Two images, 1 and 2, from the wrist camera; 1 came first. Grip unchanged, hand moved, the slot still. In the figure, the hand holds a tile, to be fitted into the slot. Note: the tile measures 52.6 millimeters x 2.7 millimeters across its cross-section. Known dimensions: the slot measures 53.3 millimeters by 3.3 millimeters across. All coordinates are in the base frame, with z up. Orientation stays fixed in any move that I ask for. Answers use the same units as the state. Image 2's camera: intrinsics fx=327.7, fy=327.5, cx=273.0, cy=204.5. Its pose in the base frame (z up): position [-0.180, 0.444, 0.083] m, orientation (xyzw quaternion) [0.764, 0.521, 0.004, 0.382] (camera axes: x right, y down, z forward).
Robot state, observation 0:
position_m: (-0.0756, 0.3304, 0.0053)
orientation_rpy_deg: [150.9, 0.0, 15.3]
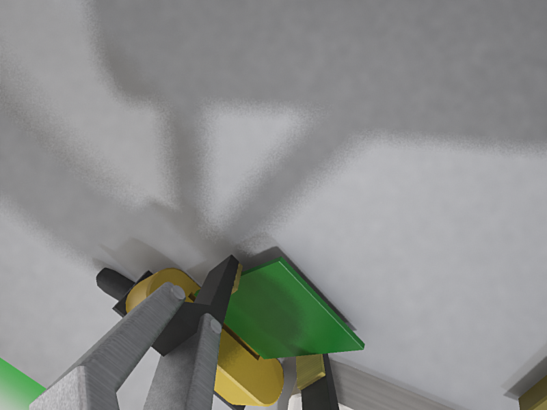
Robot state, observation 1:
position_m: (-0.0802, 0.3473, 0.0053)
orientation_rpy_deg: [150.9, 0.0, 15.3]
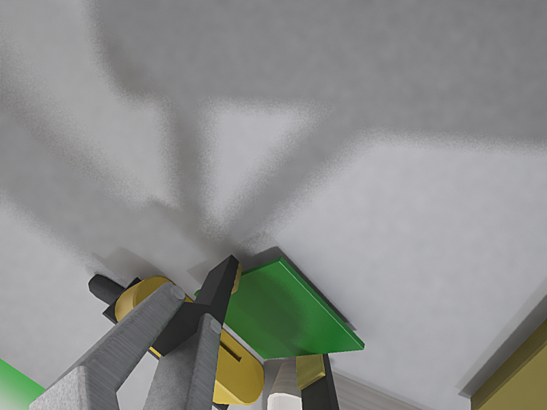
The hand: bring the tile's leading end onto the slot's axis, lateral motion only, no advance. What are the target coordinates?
(-0.0802, 0.3473, 0.0053)

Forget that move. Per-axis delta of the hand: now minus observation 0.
(-0.0046, 0.0169, 0.0000)
